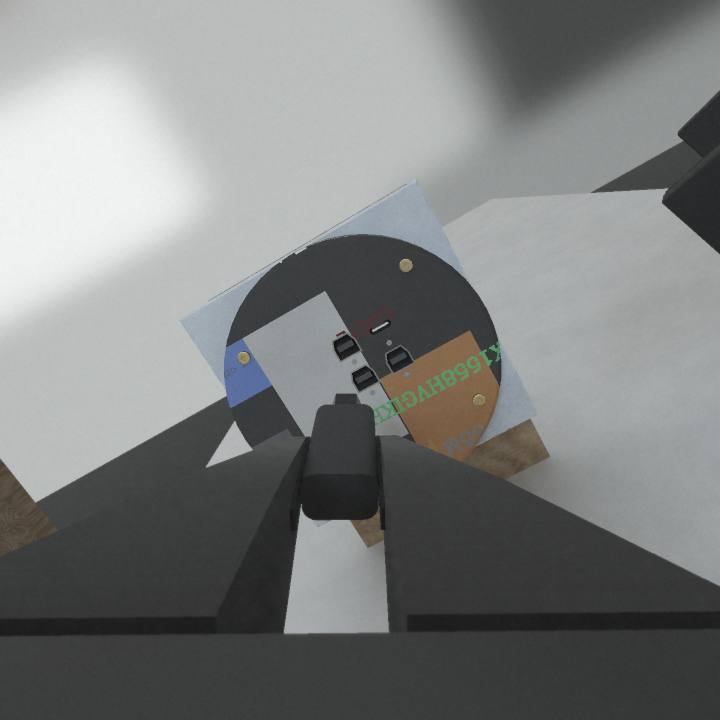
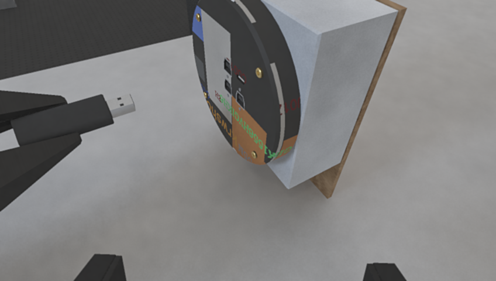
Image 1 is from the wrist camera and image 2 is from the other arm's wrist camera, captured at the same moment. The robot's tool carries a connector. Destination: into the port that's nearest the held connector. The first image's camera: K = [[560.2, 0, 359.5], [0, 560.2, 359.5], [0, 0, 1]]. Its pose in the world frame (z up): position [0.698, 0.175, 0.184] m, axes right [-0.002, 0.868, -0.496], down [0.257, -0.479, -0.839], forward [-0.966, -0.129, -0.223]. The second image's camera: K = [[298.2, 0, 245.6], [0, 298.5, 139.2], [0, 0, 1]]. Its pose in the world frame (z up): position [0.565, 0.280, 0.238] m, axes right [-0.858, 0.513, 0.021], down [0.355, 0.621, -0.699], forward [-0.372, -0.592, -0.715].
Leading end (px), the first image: (346,405)
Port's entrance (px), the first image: (345,346)
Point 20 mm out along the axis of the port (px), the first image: (343,360)
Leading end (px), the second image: (132,101)
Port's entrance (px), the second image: (227,66)
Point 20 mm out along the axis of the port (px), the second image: (195,76)
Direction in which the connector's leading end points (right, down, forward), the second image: [0.86, -0.35, 0.37]
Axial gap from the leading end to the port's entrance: 55.7 mm
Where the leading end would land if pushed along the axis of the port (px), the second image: (227,72)
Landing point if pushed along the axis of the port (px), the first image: (350,355)
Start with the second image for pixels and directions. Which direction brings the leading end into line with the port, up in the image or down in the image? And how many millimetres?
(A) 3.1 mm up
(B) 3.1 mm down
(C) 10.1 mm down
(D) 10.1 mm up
A
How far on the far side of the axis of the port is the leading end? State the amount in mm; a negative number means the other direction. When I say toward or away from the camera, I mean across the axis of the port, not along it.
2.3
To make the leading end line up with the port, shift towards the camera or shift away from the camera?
Towards
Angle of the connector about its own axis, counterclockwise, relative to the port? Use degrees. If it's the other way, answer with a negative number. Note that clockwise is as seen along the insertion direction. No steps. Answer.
-29
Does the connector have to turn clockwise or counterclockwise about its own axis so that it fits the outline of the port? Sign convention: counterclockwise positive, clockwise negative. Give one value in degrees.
29
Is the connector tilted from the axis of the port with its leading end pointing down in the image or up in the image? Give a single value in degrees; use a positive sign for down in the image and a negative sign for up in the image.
0
